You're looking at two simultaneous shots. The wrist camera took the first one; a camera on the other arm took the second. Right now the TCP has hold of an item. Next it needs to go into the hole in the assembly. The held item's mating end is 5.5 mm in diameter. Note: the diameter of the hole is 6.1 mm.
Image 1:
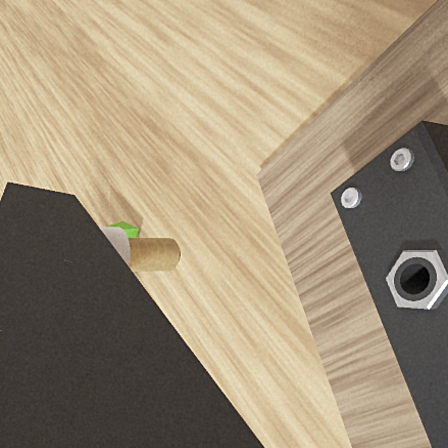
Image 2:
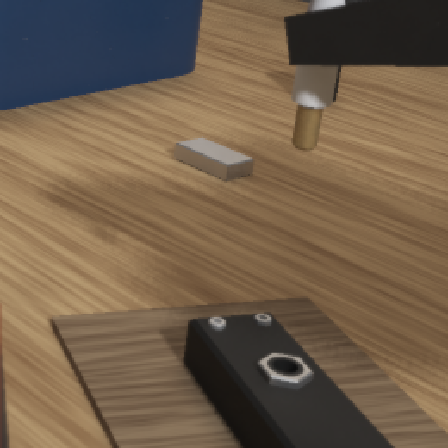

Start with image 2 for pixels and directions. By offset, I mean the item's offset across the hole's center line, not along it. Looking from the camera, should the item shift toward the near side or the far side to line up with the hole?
Near side

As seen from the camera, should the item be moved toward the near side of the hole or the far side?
near

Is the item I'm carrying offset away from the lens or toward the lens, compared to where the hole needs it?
It's offset away from the lens.

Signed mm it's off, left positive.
4.0 mm

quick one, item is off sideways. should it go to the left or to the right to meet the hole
to the right

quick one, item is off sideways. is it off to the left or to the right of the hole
to the left

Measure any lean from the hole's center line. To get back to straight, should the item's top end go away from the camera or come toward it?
Away

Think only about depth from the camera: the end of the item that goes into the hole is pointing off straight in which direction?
Away from the camera
